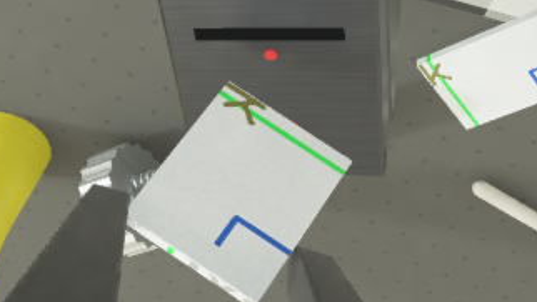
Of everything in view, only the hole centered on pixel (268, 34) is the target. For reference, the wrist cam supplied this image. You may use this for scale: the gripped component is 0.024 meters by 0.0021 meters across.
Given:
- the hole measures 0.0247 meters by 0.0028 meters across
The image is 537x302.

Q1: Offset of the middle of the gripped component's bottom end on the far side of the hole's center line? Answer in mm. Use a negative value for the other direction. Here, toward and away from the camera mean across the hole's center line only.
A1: +10
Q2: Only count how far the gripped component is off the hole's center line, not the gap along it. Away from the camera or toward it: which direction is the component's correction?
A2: Toward the camera.
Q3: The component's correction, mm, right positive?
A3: -6 mm
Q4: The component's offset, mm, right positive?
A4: 6 mm
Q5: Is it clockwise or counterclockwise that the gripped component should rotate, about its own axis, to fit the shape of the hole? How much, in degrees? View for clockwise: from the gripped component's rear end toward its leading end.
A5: 24° counterclockwise
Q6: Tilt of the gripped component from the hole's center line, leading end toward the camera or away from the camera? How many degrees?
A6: 3° toward
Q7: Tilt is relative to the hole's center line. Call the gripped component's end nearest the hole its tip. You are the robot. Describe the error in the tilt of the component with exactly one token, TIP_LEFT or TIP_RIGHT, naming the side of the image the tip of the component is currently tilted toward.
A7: TIP_RIGHT
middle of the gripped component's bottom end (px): [288, 123]
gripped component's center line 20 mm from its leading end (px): [227, 206]
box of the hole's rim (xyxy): [192, 27, 345, 41]
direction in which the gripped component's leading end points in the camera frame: [0.51, -0.68, 0.52]
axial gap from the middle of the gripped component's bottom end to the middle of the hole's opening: 10 mm
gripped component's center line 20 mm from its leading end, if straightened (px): [274, 217]
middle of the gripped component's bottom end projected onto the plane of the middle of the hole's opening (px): [295, 82]
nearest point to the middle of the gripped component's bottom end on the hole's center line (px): [260, 76]
